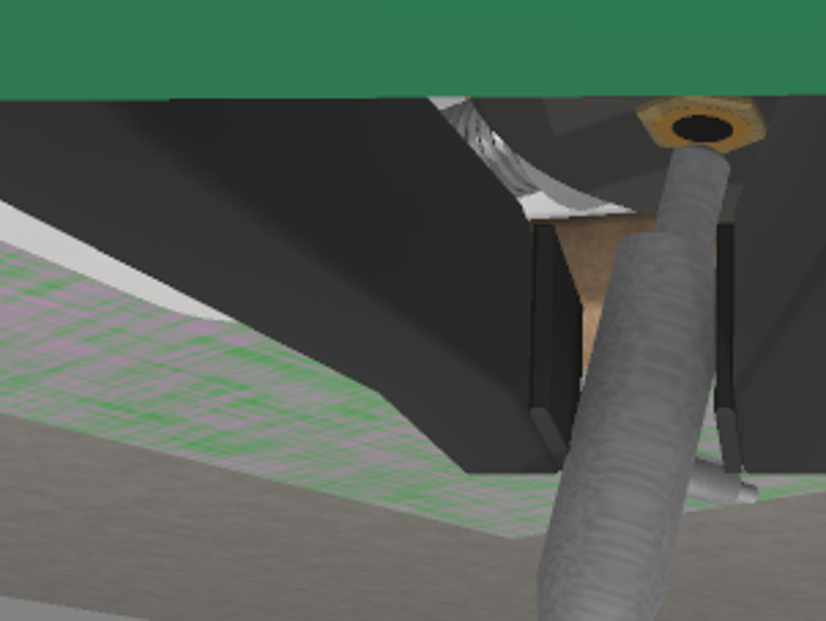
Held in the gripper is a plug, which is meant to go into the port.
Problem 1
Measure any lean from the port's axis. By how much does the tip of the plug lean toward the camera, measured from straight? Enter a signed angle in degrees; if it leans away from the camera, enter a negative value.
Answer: -4.1°

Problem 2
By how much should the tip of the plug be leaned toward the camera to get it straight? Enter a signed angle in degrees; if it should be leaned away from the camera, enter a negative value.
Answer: 4.1°

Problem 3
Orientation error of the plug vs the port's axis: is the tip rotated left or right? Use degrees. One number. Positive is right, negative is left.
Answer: 10.1

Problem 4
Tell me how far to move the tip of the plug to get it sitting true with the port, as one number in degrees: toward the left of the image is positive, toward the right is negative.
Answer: 10.1°

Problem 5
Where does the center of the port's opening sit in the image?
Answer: [702, 128]

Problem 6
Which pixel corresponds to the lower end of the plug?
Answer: [702, 154]

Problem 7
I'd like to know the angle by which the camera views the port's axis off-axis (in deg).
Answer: 65.0

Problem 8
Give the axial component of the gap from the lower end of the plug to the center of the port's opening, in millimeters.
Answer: 3

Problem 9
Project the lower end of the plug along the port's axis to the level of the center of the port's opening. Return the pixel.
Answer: [704, 128]
